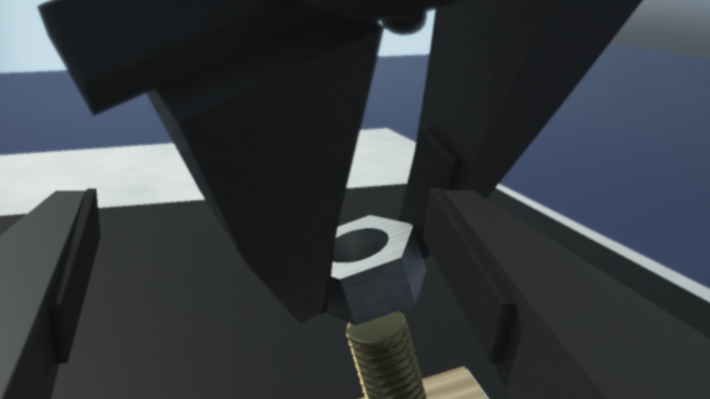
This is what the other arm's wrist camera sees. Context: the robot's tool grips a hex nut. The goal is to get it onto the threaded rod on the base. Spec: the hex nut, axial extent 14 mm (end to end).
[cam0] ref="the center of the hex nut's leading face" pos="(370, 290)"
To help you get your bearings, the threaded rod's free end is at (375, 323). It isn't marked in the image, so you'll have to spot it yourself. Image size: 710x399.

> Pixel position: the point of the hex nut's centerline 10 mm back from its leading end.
(359, 257)
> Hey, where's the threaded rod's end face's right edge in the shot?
(403, 317)
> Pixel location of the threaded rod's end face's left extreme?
(347, 330)
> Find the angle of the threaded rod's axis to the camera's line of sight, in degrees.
57
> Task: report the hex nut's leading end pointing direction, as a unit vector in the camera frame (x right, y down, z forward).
[0.35, 0.87, 0.35]
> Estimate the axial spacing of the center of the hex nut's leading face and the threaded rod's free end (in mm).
10
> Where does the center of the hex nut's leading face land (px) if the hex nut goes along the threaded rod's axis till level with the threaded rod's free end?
(379, 324)
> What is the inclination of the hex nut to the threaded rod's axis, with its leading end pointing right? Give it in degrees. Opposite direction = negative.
2
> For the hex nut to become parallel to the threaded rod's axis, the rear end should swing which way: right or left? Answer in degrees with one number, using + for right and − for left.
2
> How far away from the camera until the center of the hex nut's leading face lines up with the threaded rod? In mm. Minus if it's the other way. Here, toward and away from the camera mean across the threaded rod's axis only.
1
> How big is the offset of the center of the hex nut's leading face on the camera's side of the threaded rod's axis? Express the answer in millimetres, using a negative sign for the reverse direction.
1
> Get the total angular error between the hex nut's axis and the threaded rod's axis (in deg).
2
